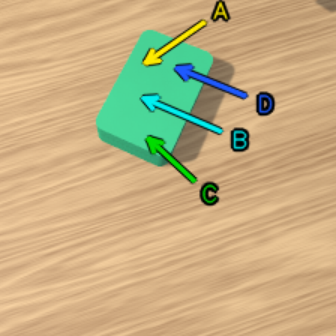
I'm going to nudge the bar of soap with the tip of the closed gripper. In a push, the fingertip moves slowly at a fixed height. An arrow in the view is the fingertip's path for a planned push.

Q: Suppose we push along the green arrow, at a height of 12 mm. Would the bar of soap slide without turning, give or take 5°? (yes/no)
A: no
